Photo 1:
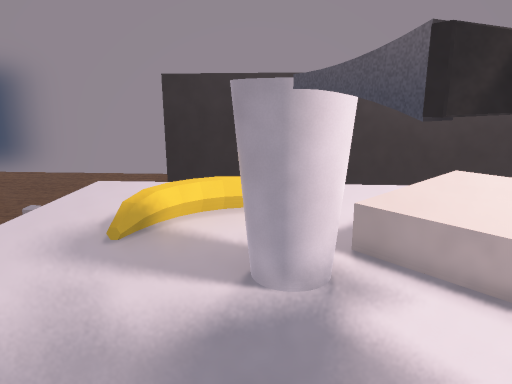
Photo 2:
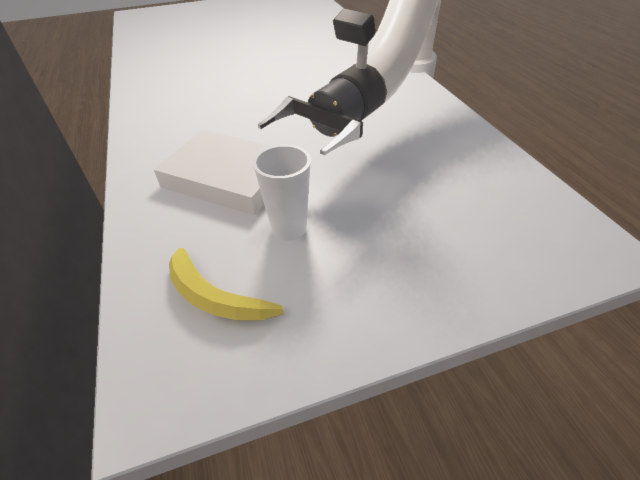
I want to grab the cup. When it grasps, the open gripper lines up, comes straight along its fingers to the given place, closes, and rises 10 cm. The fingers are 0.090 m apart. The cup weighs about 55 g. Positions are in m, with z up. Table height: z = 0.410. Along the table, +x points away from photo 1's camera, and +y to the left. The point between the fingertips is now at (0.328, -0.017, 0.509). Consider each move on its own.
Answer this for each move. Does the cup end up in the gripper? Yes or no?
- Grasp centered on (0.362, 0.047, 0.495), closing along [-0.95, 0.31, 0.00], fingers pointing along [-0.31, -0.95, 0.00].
No
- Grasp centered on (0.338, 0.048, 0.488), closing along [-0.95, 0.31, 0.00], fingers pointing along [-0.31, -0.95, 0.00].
No
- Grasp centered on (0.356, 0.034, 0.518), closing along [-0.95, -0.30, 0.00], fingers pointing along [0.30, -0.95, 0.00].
No
